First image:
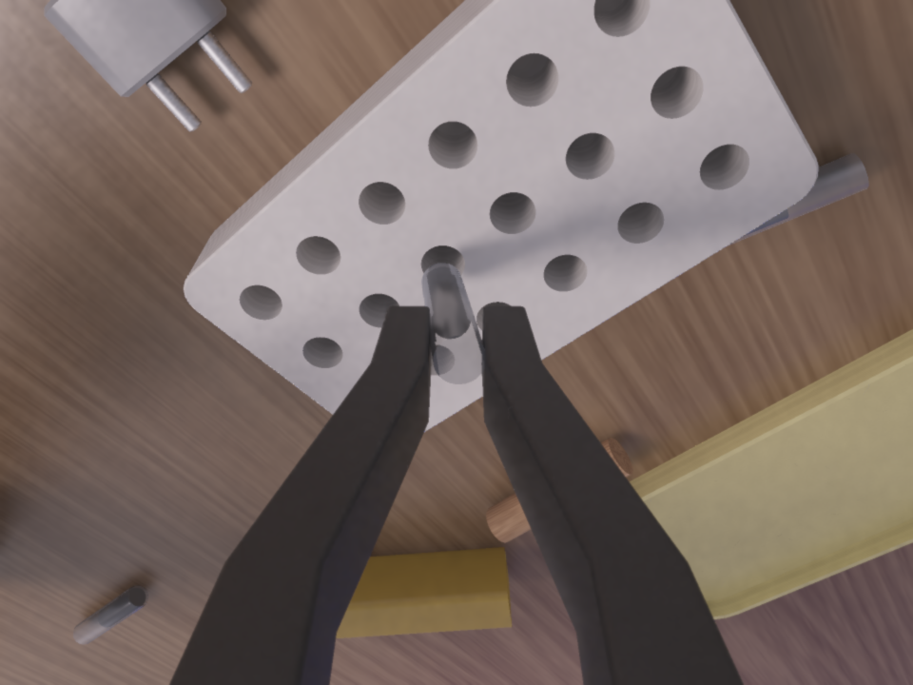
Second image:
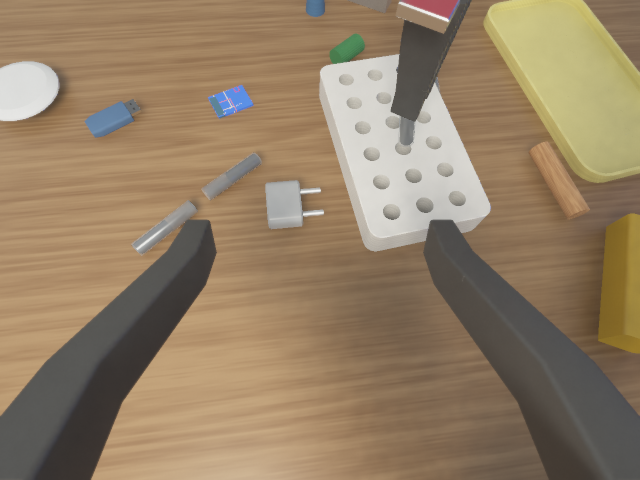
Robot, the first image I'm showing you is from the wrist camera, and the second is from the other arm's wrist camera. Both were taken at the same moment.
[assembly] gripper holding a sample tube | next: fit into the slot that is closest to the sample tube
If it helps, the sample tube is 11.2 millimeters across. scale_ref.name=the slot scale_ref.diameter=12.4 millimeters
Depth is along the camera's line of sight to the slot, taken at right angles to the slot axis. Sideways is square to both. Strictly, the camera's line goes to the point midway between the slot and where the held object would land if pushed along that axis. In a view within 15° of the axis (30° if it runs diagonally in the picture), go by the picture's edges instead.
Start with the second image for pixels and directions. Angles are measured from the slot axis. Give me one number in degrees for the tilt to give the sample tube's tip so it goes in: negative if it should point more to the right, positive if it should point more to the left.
+13.4°

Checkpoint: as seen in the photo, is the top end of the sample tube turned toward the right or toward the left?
left

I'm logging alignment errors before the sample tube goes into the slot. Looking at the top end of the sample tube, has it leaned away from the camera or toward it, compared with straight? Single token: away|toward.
away

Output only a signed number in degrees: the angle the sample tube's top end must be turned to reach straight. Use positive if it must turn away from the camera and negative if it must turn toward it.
-6.7

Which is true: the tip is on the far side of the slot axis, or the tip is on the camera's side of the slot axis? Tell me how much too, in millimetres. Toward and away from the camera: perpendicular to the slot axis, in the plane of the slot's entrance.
0.3 mm to the camera's side

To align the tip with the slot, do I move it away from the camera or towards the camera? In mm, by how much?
0.3 mm away

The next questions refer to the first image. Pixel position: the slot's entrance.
(443, 264)

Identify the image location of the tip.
(441, 281)

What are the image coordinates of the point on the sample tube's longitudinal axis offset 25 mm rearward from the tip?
(449, 314)

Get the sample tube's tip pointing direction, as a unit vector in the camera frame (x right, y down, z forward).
[-0.09, -0.40, 0.91]

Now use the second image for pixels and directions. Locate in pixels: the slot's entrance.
(403, 148)

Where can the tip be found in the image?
(406, 142)

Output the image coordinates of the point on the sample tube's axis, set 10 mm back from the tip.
(406, 131)

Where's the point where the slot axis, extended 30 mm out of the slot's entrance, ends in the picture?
(413, 121)

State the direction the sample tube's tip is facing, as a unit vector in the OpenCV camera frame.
[0.14, 0.55, 0.82]

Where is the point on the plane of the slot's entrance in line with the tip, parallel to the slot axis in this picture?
(403, 148)

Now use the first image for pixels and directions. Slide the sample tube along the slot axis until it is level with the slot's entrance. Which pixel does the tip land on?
(442, 266)
